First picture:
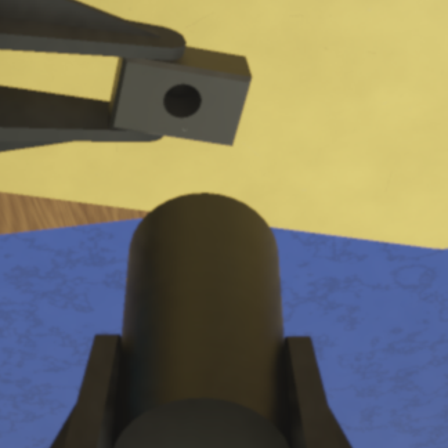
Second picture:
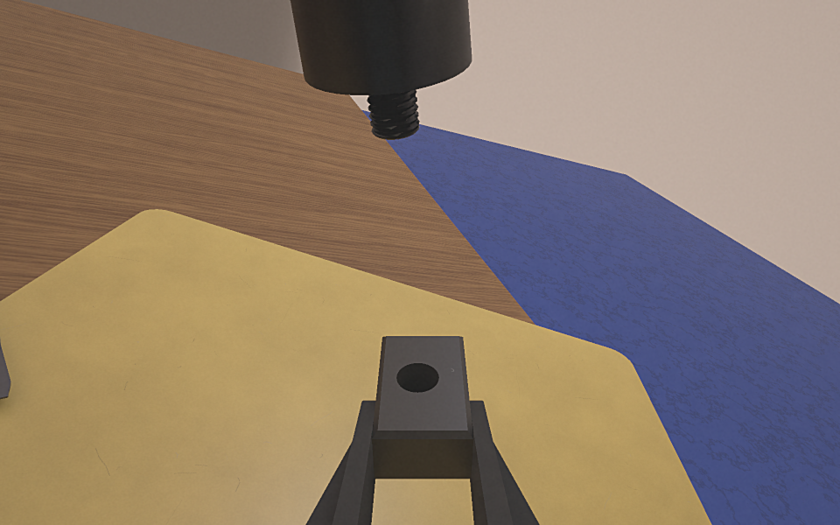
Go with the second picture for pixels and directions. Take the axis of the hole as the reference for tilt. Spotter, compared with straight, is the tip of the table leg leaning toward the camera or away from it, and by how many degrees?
Away from the camera, 7°
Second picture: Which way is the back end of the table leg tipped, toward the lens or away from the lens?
Toward the lens
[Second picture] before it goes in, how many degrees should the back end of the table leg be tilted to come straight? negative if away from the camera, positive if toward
-7°
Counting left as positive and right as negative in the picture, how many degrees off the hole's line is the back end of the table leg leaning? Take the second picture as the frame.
5°
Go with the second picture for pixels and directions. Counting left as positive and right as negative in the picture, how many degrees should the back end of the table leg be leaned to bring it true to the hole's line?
-5°
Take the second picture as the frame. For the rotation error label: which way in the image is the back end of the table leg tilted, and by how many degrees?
Left, 5°
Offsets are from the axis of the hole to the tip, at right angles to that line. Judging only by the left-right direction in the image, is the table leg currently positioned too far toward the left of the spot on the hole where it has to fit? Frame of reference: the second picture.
Yes
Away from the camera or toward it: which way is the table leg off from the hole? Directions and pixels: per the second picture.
toward
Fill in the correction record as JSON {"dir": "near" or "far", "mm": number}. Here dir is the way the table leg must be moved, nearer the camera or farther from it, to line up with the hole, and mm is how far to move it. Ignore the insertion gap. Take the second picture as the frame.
{"dir": "far", "mm": 0.7}
